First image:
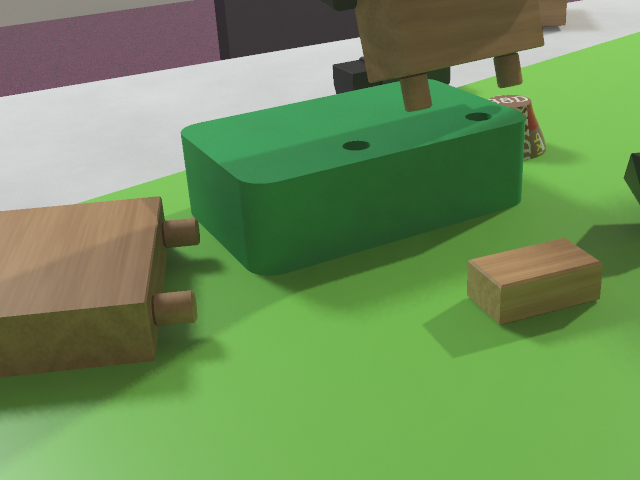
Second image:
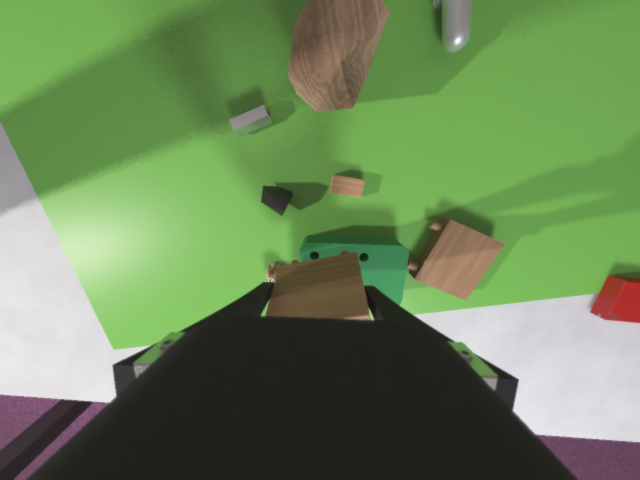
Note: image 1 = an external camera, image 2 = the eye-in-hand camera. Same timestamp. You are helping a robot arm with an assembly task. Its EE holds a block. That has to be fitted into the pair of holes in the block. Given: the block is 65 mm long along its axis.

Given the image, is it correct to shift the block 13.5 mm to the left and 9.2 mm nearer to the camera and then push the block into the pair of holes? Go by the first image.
No. Swing the block's back end 10.4° to the right and 14.4° nearer to the camera, pivoting on its leading end. Turn it 15.2° clockwise, as seen from its back end. Then make that move, and slide it straight in.
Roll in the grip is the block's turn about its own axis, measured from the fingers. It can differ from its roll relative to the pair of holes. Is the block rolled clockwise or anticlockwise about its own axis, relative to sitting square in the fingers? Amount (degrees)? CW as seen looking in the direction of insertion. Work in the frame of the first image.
anticlockwise, 15.6°
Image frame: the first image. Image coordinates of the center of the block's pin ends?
(467, 97)
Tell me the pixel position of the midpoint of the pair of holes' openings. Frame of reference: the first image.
(419, 130)
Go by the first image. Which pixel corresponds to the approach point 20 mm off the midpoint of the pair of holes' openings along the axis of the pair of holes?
(419, 61)
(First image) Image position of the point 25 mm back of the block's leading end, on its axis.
(452, 10)
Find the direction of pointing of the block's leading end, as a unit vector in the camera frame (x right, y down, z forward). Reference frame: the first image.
[0.20, 0.96, 0.17]
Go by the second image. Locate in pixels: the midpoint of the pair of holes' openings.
(339, 256)
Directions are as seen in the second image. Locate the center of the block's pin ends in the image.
(319, 258)
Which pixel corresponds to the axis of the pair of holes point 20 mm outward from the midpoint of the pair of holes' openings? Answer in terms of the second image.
(340, 265)
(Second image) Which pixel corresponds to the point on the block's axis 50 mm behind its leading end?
(317, 309)
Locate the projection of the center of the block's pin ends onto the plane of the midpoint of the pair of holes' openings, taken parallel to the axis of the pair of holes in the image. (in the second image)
(319, 255)
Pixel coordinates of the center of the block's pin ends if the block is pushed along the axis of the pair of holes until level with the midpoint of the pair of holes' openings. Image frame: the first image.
(466, 119)
